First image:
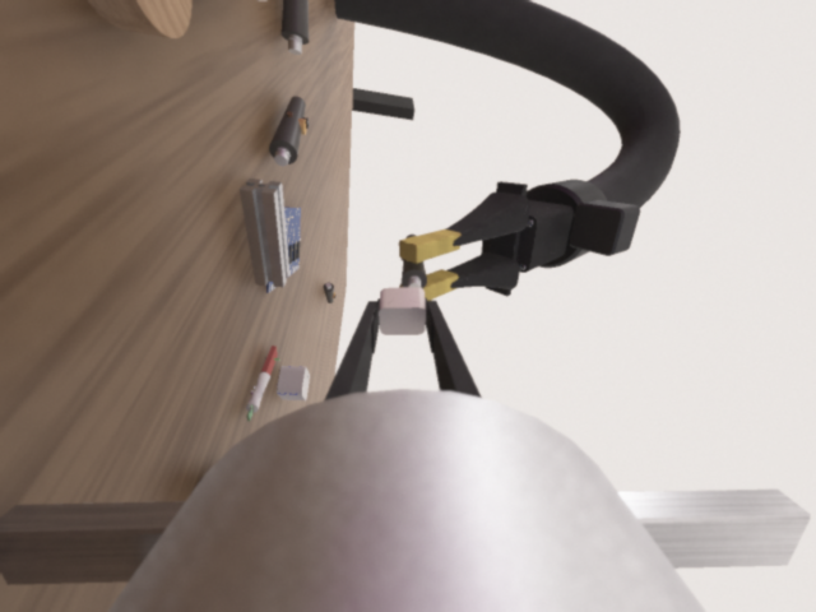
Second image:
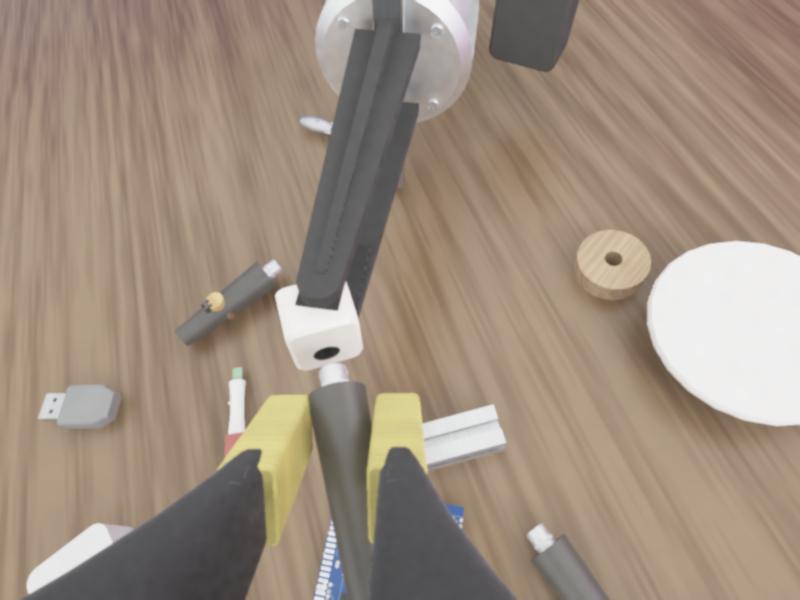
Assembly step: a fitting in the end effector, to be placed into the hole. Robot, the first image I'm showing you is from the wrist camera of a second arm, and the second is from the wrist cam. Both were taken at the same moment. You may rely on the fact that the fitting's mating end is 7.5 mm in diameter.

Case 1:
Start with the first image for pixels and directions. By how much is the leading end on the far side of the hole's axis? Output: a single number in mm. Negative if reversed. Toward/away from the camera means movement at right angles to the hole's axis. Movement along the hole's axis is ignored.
-0.4
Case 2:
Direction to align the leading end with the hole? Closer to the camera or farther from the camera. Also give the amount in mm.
Farther, 0.4 mm
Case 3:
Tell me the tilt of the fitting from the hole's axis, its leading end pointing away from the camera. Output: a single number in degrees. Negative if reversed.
-5
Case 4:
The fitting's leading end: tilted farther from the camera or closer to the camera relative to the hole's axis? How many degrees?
Closer, 5°
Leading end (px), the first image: (414, 288)
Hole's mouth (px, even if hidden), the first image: (396, 301)
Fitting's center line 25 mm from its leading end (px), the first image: (413, 264)
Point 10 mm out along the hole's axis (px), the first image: (396, 289)
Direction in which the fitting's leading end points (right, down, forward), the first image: [0.02, 0.63, -0.77]
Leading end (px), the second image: (332, 369)
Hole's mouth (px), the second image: (326, 353)
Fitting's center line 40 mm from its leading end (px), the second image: (360, 528)
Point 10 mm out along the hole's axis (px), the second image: (335, 383)
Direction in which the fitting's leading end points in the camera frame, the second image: [-0.22, -0.83, 0.51]
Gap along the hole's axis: 10.2 mm
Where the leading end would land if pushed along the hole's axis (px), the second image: (323, 336)
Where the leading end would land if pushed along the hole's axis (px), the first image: (415, 300)
